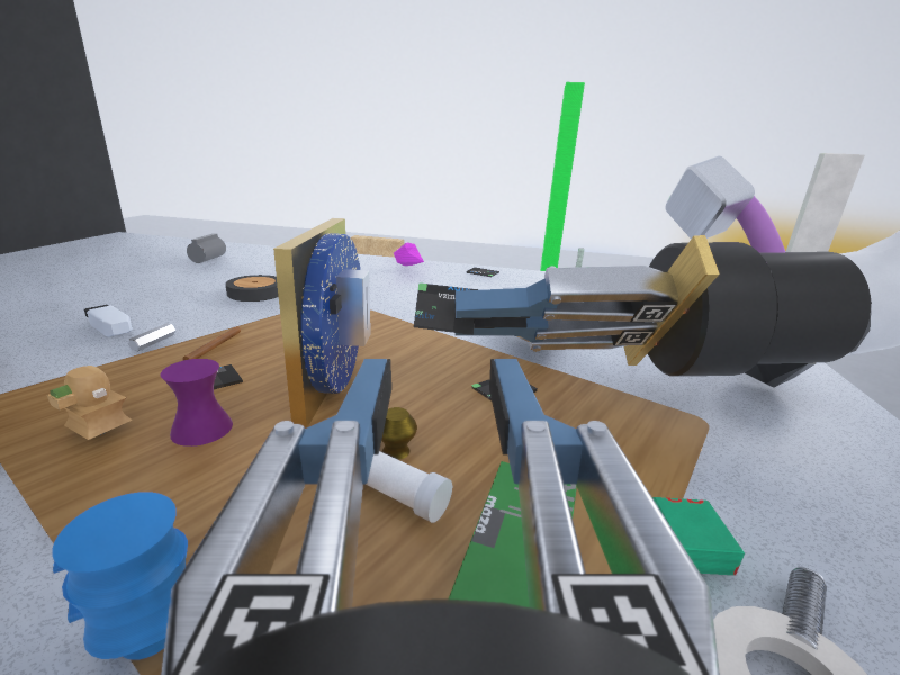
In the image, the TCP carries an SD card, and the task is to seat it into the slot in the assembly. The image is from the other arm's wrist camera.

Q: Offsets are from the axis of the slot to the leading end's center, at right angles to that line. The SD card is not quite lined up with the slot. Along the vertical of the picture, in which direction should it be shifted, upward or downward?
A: Downward

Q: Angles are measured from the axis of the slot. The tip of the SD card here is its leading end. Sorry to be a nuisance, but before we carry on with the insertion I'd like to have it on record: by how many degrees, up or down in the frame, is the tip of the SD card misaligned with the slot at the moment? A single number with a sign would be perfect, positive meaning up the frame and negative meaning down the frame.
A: +3.4°

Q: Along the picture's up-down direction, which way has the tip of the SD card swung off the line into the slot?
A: Upward

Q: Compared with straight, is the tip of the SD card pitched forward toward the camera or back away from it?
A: The tip is pitched back away from the camera.

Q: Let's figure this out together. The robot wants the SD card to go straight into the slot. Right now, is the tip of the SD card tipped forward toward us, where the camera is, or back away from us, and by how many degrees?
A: Back away from us, 5.5 degrees.
